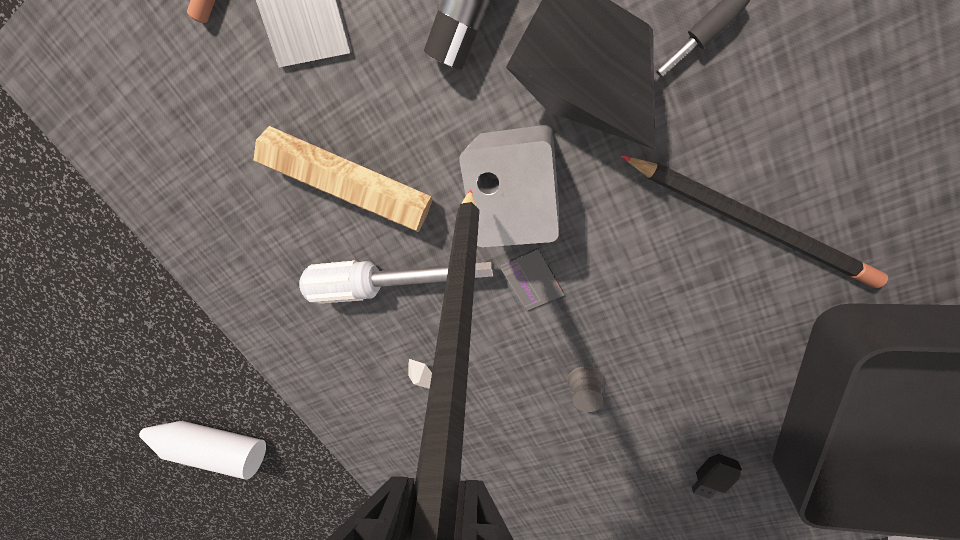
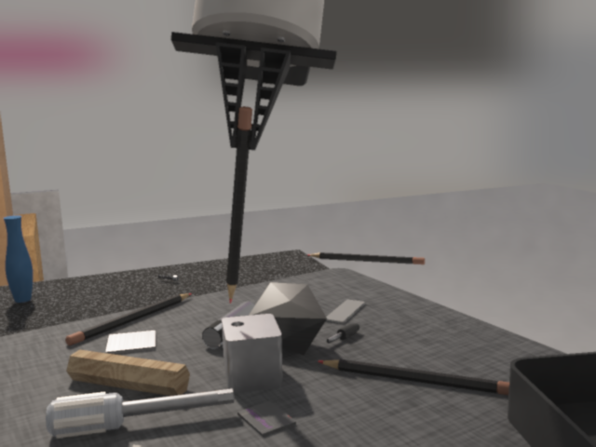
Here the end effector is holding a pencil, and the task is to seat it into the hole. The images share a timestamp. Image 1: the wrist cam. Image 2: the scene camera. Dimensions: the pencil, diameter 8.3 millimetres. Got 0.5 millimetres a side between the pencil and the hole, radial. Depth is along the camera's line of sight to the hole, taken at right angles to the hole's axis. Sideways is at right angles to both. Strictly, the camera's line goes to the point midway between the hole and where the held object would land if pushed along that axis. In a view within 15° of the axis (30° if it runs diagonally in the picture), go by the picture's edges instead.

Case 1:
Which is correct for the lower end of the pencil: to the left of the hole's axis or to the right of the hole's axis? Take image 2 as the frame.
Left
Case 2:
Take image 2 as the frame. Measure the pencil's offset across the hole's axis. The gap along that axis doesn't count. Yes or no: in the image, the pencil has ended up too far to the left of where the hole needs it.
Yes
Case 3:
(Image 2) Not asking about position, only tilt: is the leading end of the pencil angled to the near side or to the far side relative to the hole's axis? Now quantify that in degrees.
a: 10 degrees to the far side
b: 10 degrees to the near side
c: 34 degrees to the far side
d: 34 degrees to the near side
a
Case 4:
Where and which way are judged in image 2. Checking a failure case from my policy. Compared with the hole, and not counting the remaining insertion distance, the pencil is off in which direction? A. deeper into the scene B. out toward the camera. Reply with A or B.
A
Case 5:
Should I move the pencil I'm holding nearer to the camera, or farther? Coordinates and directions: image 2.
I should move it nearer.
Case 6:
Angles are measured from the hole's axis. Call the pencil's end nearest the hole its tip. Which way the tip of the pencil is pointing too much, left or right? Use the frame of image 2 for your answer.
It points too much to the left.
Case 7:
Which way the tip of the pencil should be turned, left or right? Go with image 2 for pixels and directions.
It should be turned to the right.
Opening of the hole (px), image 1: (488, 183)
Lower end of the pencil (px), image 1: (470, 190)
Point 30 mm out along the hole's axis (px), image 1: (475, 207)
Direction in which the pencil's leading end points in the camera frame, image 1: [0.02, -0.59, 0.81]
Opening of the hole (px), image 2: (237, 324)
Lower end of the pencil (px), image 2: (230, 303)
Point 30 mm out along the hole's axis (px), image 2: (235, 283)
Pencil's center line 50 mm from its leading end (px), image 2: (235, 239)
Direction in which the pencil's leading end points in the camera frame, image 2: [-0.11, 0.92, 0.37]
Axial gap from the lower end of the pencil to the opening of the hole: 15.4 mm
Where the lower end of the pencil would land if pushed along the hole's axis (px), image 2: (231, 323)
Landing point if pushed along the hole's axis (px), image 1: (477, 179)
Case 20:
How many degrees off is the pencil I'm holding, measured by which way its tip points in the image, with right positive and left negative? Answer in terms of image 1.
-11°
